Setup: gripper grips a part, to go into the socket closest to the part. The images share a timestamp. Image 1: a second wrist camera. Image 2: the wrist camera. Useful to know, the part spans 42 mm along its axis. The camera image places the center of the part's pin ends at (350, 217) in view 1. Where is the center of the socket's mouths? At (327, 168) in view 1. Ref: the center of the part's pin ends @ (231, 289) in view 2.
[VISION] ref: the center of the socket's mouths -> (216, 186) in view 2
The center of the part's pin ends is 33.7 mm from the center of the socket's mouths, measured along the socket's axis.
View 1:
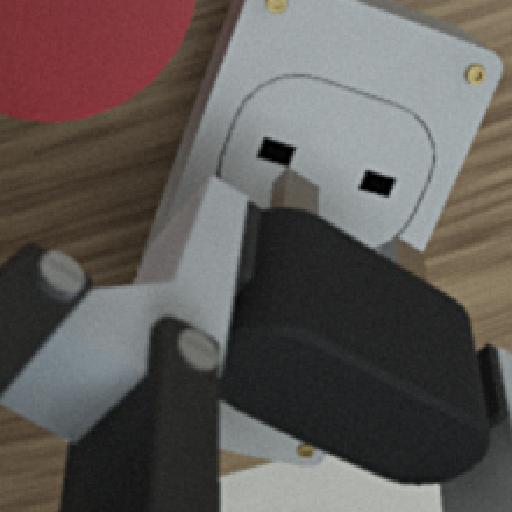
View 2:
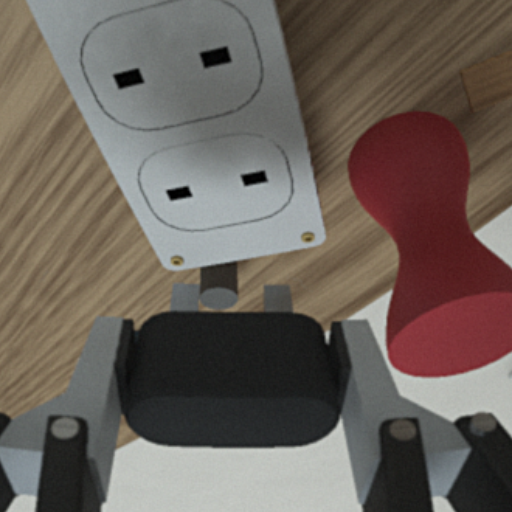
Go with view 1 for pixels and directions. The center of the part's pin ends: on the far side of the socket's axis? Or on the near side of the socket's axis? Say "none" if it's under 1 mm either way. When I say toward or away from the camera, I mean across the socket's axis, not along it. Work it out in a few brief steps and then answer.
View 1: leading end at (350, 217), socket at (327, 168)
View 2: leading end at (231, 289), socket at (216, 186)
Let g be the gap along the axis, d the offset away from view 1's camera, and s the offset to the right in view 1
s ≈ 0.5 mm
In view 1 it looks 8.8 mm out along the axis: 0.39 g + 0.92 d = 8.8
In view 2 it looks 25.3 mm out along the axis: 0.69 g - 0.39 d + 0.61 s = 25.3
Solving: g = 33.6 mm, d = -4.7 mm
Answer: Near side
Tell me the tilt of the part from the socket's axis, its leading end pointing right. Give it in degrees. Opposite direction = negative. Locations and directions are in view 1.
13
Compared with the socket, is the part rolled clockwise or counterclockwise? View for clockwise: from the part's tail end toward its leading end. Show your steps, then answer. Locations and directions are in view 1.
Across its leading end, its midline runs from (280, 172) to (415, 258)
Matched to the socket, that would run from (268, 190) to (428, 242)
So it's rolled about 16° clockwise
Answer: Clockwise
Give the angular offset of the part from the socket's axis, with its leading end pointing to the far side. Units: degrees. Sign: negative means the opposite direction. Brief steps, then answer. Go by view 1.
Leading end at (350, 217)
30 mm back along its center line: (352, 351)
If it were straight, that would be at (389, 311)
The difference has a component of 28.4 px to the far side
At about 6.14 px/mm, that's 28.4 / 6.14 = 4.6 mm
Its tail end leans asin(4.6 / 30) = 9° that way, so its leading end points to the near side
Answer: -9
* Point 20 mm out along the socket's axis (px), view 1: (343, 209)
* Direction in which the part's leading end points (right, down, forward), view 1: [-0.01, -0.45, 0.89]
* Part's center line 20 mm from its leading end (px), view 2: (231, 345)
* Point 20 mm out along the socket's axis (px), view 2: (215, 239)
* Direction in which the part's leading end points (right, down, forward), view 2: [-0.01, -0.45, 0.89]
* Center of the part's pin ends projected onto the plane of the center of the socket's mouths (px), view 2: (229, 193)
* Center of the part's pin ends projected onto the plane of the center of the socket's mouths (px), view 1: (321, 146)
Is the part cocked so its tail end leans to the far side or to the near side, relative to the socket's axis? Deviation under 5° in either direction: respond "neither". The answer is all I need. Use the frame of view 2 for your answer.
Near side
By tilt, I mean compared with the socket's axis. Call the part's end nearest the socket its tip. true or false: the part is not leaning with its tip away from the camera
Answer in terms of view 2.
false
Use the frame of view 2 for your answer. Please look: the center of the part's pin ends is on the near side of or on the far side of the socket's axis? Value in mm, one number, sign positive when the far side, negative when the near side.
3.1
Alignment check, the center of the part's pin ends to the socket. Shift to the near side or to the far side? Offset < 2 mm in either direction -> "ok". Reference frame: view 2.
Near side
